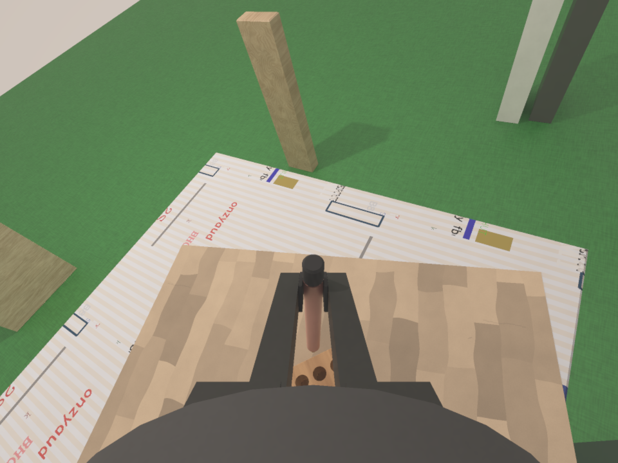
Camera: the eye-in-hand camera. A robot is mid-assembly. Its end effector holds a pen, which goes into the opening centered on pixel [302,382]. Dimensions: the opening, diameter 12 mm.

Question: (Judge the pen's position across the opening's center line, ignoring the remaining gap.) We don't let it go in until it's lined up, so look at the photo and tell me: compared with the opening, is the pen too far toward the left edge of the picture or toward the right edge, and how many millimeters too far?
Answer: Toward the right edge, 19.0 mm

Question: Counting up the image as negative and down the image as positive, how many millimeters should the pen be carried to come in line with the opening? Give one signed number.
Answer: +12.2 mm

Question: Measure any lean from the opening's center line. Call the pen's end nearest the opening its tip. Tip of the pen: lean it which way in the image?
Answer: Right

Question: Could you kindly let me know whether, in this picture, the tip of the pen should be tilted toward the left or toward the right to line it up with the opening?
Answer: The tip should be tilted toward the right.

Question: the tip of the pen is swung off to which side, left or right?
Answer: left
